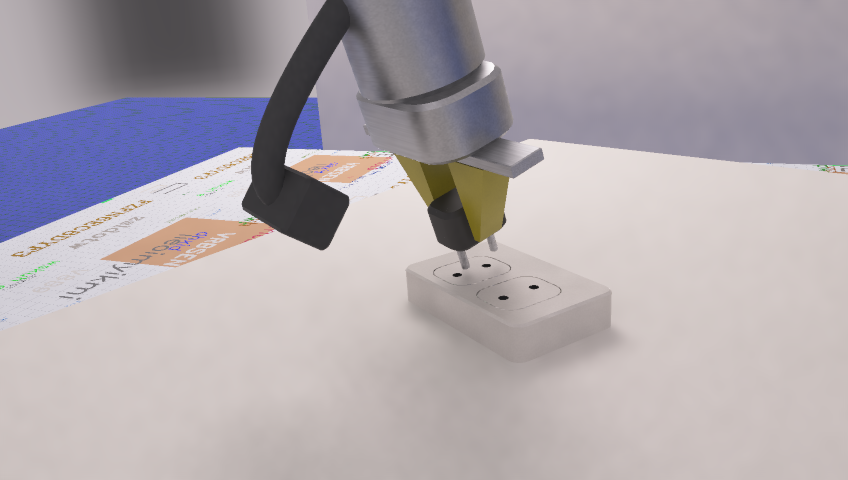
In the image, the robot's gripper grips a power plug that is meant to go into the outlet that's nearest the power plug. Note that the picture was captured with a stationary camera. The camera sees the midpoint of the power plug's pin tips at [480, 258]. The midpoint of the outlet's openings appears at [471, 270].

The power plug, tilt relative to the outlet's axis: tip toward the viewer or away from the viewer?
Away
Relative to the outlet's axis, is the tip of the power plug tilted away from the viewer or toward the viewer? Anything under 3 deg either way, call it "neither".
Away
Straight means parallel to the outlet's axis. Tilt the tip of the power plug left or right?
Left
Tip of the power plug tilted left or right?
Right
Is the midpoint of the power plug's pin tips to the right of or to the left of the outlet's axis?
Right
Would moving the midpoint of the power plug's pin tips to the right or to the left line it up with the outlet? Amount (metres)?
Left, 0.0047 m
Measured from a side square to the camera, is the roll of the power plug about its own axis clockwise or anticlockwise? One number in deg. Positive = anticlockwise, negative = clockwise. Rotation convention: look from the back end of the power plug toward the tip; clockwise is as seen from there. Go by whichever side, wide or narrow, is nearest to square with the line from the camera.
28
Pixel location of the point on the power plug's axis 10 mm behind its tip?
[475, 242]
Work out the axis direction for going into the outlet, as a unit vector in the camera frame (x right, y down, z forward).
[0.06, 0.93, 0.35]
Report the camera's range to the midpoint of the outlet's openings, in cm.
39.6 cm
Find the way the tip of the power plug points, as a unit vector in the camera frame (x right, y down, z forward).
[0.29, 0.82, 0.49]
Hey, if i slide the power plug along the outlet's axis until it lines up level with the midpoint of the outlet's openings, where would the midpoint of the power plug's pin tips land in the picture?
[480, 267]
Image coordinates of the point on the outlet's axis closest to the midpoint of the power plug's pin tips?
[471, 261]
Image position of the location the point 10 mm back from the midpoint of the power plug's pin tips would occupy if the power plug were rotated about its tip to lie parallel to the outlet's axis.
[479, 240]
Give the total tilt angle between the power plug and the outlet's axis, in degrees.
16 deg
